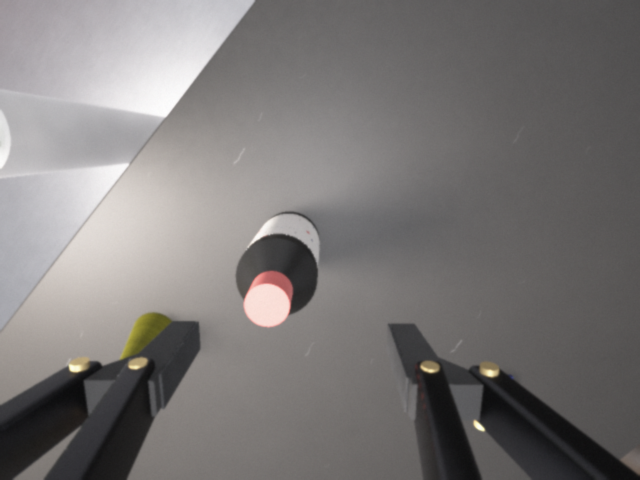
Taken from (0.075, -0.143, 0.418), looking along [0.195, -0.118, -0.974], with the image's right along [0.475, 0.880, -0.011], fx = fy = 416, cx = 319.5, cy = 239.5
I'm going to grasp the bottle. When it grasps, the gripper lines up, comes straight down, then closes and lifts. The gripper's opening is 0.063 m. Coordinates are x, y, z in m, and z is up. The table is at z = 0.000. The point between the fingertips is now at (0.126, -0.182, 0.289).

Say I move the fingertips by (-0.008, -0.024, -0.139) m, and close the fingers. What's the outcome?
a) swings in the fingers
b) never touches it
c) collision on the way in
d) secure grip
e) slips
b
